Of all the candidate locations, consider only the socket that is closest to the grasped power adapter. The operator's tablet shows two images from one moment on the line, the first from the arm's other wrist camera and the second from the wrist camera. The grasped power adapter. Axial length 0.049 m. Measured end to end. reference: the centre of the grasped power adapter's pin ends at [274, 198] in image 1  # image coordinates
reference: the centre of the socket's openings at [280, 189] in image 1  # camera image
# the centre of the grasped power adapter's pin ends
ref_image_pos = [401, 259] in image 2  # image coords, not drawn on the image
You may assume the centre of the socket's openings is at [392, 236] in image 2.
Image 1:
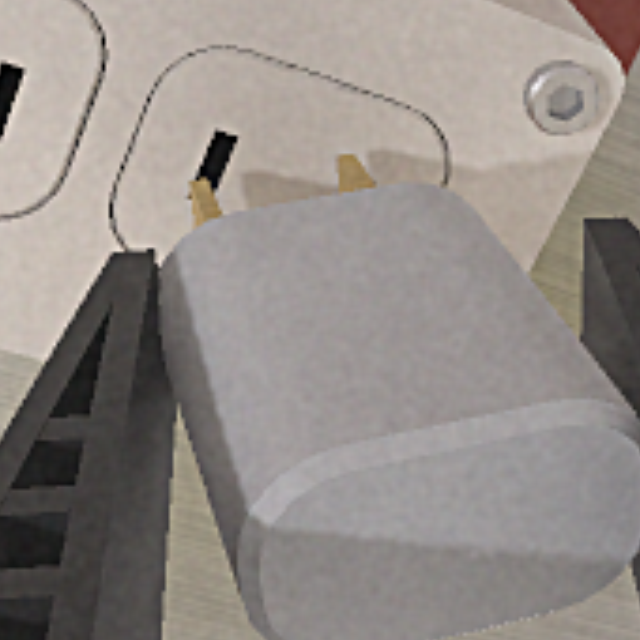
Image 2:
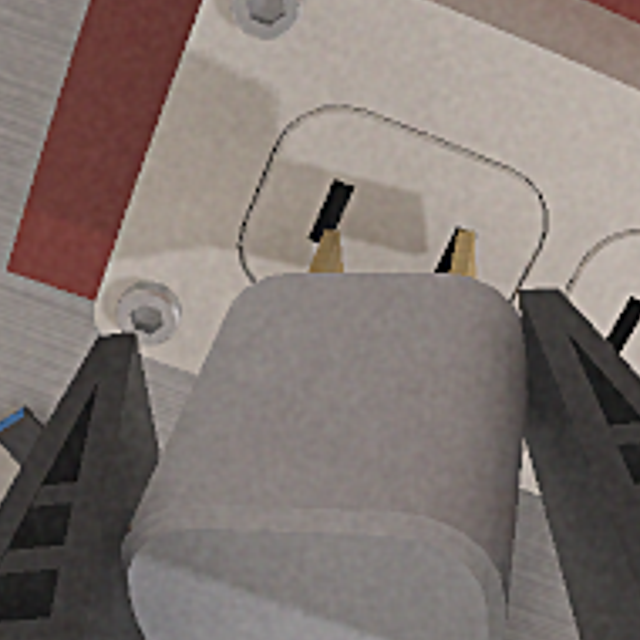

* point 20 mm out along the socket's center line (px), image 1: [306, 303]
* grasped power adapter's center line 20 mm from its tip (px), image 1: [334, 309]
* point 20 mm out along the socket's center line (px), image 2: [391, 341]
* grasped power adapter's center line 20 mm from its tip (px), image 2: [370, 372]
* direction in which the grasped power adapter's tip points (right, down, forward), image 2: [0.16, -0.61, 0.78]
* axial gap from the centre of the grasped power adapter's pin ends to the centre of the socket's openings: 3.3 mm
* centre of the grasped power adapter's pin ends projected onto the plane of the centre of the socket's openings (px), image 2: [401, 243]
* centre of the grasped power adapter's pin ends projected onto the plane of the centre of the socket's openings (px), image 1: [270, 182]
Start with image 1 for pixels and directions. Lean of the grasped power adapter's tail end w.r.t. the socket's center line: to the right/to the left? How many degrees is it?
right, 7 degrees
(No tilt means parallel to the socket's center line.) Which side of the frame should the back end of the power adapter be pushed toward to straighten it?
Left
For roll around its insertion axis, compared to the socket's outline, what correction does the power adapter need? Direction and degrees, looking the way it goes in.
Clockwise 27°
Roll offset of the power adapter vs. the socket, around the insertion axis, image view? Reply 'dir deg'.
ccw 27
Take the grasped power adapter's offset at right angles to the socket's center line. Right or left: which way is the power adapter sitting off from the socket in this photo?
left
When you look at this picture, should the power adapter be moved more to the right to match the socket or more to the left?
right
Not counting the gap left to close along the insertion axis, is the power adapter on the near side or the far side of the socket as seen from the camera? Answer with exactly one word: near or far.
near
